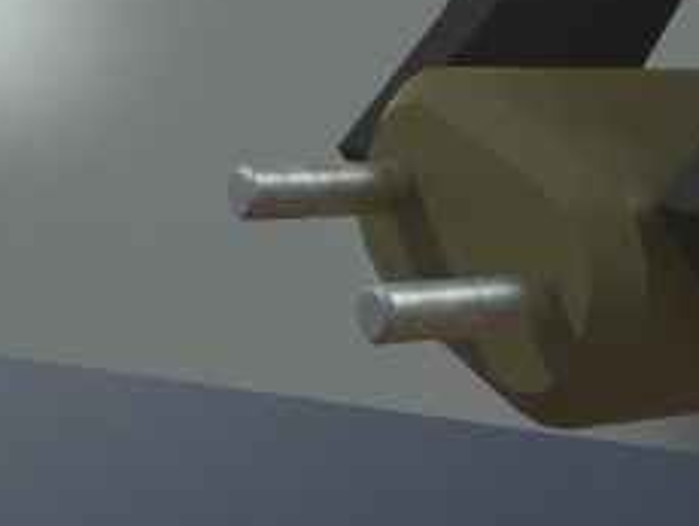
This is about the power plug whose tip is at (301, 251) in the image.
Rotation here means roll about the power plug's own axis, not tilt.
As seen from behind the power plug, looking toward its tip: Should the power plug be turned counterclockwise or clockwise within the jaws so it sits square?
clockwise
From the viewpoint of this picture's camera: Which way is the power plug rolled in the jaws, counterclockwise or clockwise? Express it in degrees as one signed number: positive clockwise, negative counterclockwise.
20
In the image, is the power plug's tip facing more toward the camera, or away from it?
toward
